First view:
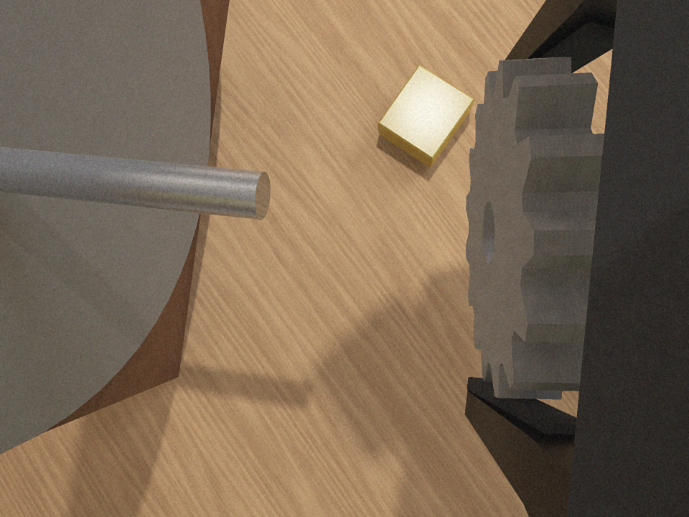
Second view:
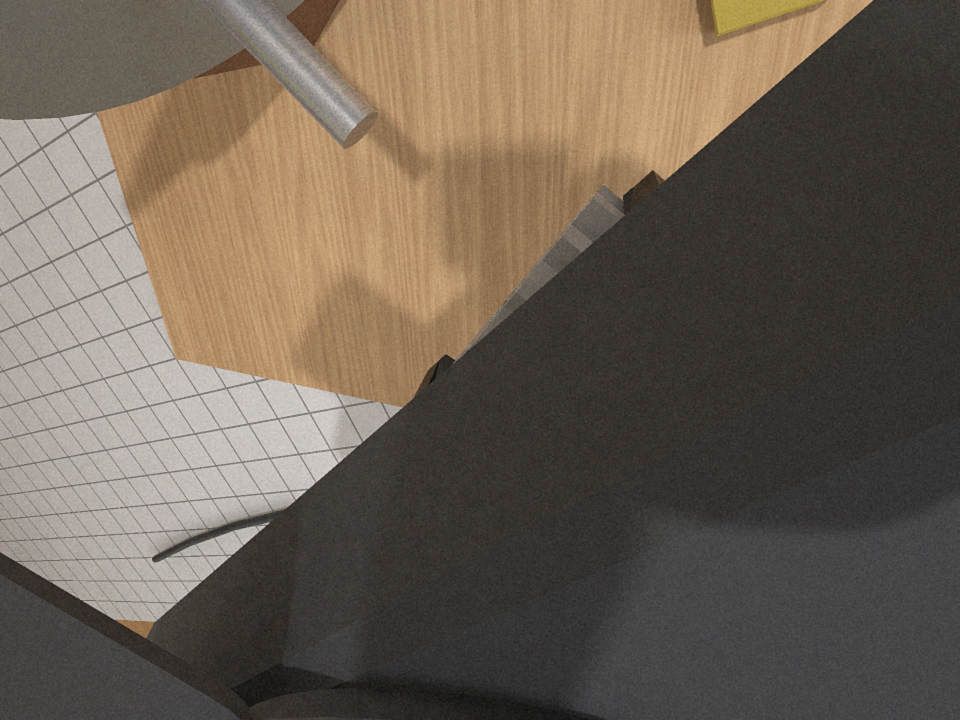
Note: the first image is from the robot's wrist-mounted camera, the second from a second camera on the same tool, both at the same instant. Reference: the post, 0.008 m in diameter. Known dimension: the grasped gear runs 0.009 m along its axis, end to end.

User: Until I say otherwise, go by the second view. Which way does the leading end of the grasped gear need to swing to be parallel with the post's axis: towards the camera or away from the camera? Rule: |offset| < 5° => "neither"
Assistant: neither
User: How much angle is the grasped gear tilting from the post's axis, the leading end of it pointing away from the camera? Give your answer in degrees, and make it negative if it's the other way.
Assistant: +3
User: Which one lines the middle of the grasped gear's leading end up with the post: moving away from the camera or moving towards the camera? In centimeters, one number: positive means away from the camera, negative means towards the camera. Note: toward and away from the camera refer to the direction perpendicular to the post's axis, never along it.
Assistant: -0.08
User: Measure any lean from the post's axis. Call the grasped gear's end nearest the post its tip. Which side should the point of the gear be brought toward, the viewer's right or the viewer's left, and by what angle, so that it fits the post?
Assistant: The viewer's right, 6°
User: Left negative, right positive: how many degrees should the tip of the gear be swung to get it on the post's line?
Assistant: 6°
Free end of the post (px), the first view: [263, 195]
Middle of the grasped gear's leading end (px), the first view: [488, 232]
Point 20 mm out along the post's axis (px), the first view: [383, 208]
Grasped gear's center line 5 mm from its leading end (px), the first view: [521, 232]
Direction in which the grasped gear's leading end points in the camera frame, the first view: [-0.99, 0.01, 0.12]
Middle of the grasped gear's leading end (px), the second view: [506, 300]
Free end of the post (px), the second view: [360, 130]
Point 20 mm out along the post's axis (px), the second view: [446, 220]
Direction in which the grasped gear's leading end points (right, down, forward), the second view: [-0.77, -0.64, -0.04]
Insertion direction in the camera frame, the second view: [-0.70, -0.71, -0.11]
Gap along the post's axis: 3.66 cm
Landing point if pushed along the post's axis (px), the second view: [352, 141]
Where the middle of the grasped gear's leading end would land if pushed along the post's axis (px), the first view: [260, 208]
